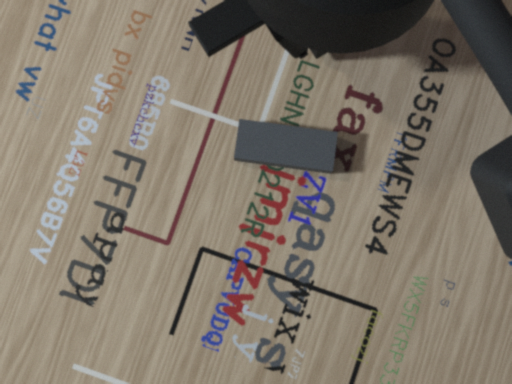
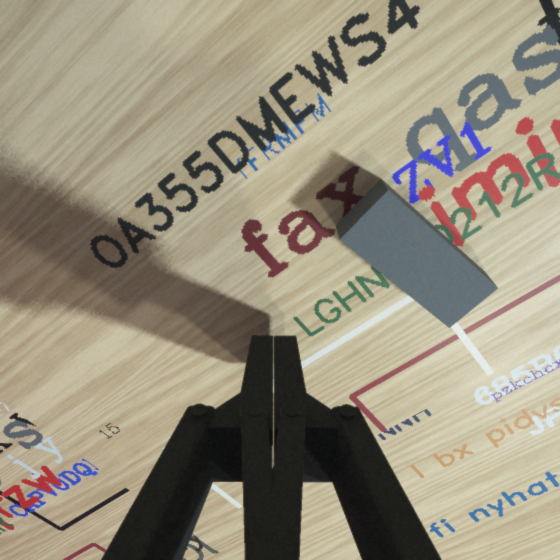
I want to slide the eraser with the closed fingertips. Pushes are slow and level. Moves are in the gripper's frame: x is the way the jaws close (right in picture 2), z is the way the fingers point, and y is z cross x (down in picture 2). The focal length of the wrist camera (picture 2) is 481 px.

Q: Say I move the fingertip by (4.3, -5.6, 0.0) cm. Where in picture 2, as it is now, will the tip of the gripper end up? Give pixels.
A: (417, 213)

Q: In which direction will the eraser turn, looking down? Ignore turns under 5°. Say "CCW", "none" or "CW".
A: CW
